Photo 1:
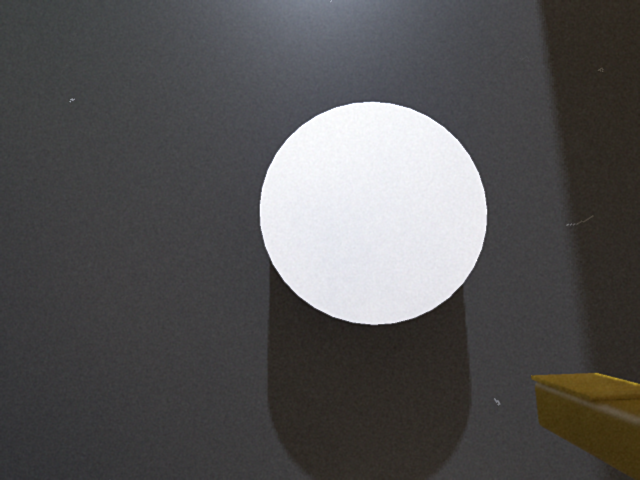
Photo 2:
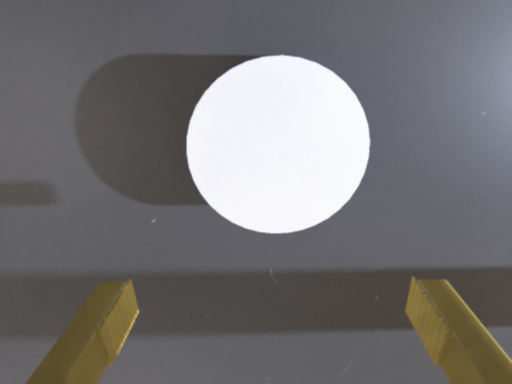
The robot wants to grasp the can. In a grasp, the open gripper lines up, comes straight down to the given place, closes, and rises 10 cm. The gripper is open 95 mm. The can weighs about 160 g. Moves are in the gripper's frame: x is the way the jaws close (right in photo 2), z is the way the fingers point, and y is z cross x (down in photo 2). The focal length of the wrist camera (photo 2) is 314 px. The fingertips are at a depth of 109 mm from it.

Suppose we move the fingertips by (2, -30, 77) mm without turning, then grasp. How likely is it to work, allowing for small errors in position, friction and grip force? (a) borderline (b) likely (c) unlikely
b

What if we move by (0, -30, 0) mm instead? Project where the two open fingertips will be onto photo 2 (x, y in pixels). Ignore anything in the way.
(118, 220) and (424, 216)

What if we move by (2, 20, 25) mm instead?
(169, 290) and (383, 289)
